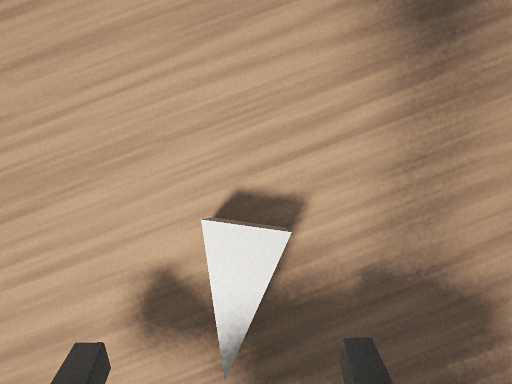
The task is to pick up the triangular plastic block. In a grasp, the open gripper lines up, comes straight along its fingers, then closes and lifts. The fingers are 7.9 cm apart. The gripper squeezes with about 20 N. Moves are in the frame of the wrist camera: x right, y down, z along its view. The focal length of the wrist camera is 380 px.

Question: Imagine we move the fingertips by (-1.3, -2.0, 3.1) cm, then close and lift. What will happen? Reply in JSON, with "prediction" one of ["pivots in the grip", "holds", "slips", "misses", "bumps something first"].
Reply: {"prediction": "holds"}
